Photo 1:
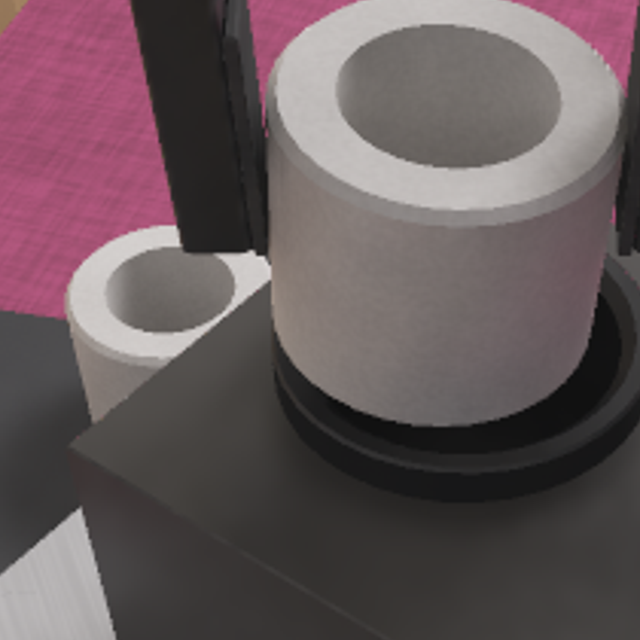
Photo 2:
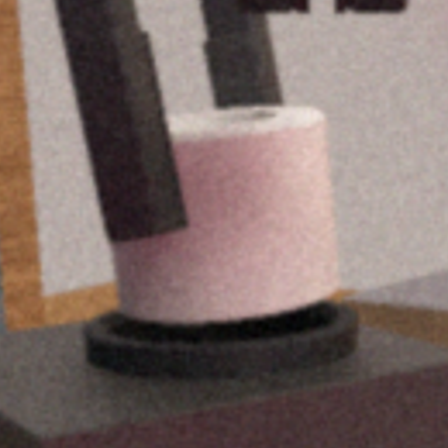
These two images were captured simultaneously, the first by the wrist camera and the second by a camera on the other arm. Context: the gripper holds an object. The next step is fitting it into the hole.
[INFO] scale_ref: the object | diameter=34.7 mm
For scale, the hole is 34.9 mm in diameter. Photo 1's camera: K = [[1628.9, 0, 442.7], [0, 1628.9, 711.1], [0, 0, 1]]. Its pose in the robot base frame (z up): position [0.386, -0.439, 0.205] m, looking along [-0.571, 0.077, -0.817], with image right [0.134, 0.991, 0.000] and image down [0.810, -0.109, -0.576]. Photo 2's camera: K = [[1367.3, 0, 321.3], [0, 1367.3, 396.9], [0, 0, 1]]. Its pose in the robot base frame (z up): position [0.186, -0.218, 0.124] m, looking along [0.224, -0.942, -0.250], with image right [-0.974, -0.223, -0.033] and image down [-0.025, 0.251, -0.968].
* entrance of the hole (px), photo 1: (463, 329)
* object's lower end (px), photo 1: (432, 307)
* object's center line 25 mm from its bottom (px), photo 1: (447, 110)
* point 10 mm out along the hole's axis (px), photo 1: (464, 256)
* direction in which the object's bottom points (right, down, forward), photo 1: [-0.06, 0.54, 0.84]
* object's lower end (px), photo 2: (229, 293)
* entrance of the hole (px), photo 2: (221, 317)
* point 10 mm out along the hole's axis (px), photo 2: (218, 253)
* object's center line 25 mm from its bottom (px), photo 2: (211, 133)
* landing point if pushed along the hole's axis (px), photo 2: (230, 313)
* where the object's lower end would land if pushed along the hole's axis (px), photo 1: (432, 329)
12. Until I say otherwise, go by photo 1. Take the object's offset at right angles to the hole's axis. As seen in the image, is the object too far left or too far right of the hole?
Too far left
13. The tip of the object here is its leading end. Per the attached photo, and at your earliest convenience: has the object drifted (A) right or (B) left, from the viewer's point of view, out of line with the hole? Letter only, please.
B
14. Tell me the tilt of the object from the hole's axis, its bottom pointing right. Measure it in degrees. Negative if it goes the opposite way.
-4
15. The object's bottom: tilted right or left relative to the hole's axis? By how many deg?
left, 4 deg
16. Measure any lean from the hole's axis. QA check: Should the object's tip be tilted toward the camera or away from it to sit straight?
The tip should be tilted 2° toward the camera.
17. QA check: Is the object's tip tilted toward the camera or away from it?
The tip is tilted 2° away from the camera.
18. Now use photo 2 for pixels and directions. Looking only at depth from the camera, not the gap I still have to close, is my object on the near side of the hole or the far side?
It's on the far side.
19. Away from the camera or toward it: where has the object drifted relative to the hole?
Away from it
